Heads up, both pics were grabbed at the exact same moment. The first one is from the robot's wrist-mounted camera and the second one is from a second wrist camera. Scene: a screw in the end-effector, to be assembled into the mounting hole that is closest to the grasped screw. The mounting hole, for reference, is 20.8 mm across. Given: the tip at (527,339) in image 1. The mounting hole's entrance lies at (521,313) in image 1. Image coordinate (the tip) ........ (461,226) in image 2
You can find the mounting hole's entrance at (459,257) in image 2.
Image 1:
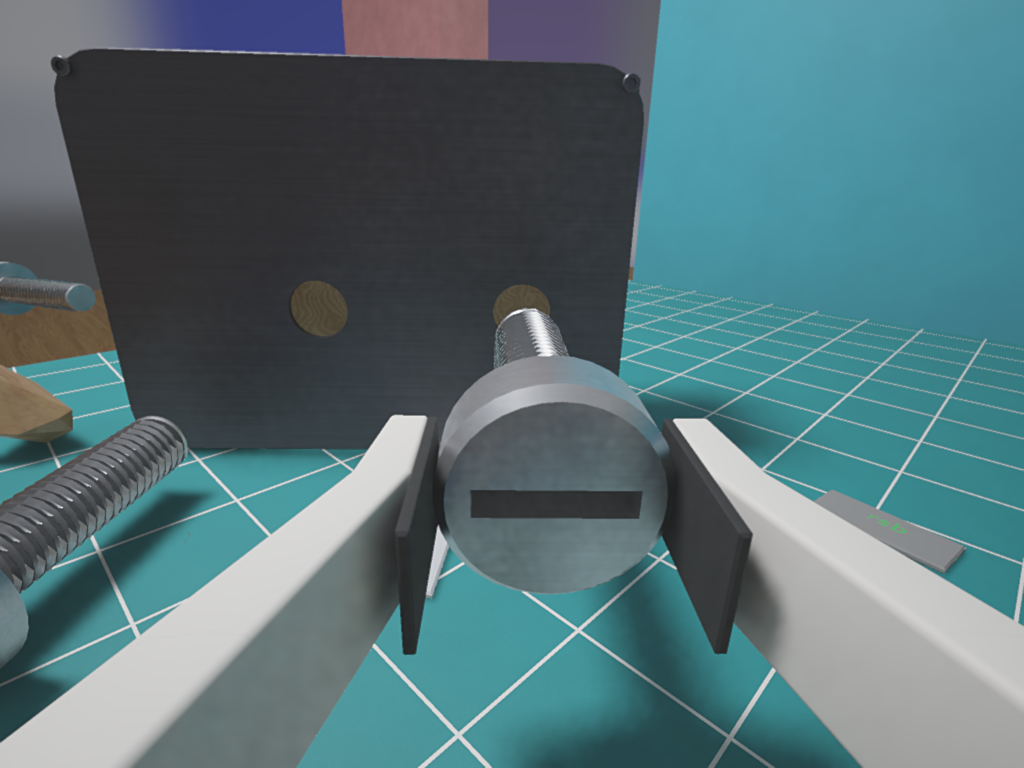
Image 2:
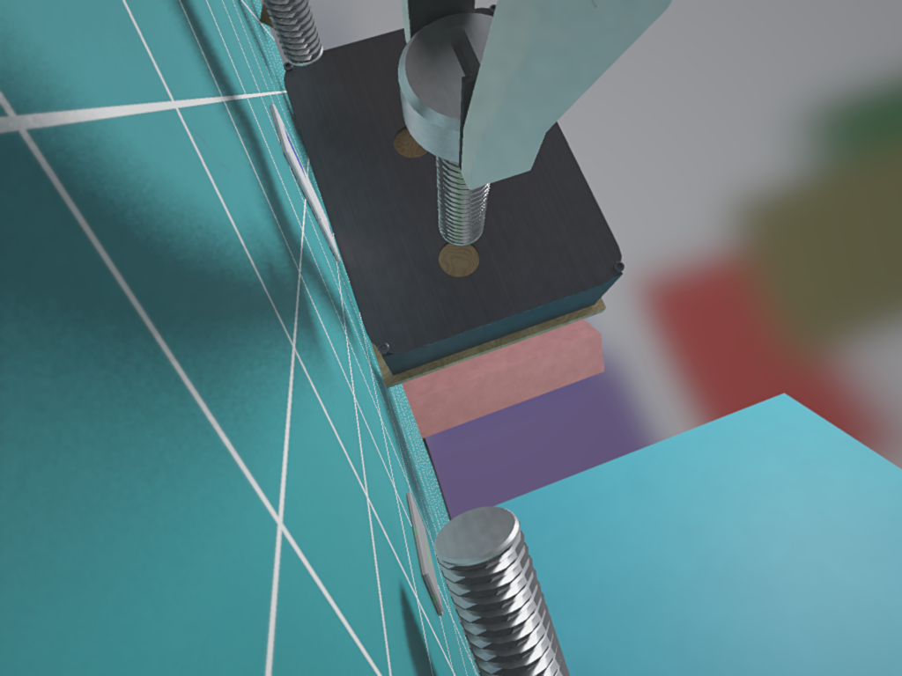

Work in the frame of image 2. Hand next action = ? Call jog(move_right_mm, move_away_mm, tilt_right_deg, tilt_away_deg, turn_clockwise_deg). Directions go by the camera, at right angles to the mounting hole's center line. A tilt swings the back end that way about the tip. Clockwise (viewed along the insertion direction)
jog(-0.1, 0.3, 0, 0, 0)
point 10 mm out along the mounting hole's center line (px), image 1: (523,320)
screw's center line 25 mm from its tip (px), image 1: (532,366)
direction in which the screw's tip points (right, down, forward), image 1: [-0.02, -0.36, 0.93]
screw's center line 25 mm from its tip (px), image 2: (462,195)
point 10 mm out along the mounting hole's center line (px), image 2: (459,249)
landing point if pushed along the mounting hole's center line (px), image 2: (459,258)
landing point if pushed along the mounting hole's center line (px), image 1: (522,313)
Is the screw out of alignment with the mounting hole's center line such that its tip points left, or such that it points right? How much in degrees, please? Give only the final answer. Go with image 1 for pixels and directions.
0 deg
